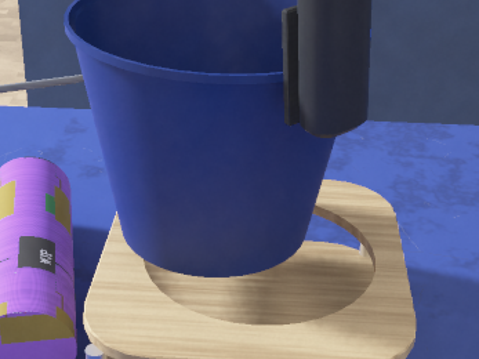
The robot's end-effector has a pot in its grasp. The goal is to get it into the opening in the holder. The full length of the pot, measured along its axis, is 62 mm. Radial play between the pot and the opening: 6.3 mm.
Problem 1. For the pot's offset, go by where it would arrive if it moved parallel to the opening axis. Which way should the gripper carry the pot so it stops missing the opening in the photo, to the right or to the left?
It should carry it to the right.
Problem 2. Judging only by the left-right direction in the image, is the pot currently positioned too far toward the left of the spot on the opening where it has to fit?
Yes
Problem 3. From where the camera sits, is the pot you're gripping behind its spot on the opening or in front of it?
Behind
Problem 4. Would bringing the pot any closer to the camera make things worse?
No
